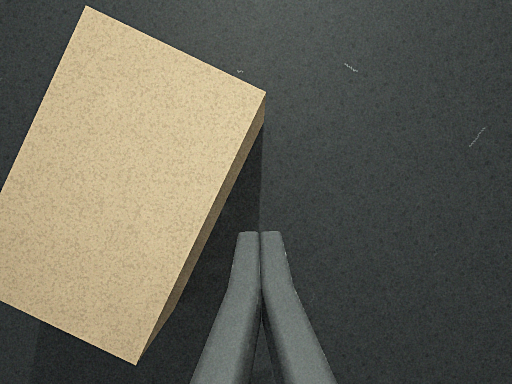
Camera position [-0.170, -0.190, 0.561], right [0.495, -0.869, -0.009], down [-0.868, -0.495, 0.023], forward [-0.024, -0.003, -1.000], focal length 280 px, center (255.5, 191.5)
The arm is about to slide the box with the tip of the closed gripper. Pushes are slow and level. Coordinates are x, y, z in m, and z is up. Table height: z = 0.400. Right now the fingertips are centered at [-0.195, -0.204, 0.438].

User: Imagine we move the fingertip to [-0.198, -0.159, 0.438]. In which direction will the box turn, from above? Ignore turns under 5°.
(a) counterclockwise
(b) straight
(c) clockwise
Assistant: b

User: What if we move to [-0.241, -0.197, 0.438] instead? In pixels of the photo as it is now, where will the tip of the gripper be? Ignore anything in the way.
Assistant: [193, 332]

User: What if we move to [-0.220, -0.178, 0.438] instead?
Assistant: [179, 270]
